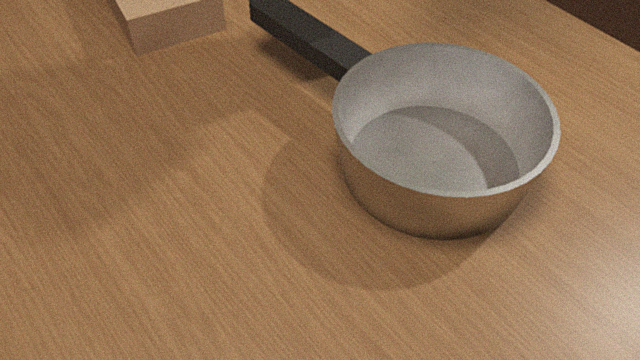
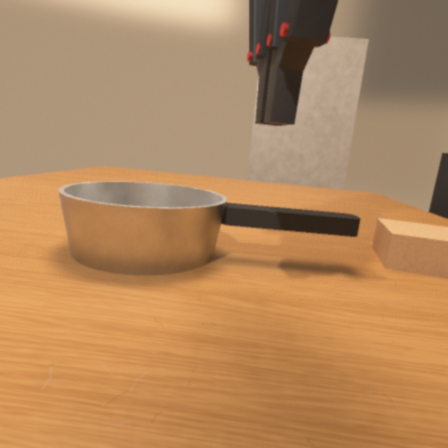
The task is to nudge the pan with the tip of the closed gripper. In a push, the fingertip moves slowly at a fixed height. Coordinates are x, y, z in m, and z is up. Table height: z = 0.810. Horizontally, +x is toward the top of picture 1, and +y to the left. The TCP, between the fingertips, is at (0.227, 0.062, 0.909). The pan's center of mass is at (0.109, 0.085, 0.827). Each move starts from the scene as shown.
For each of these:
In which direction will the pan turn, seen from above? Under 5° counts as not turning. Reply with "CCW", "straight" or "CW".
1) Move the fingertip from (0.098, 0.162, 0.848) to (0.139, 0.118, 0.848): CW
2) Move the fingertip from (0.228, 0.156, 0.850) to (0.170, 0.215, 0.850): CCW
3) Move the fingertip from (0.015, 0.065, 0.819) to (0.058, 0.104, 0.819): CW
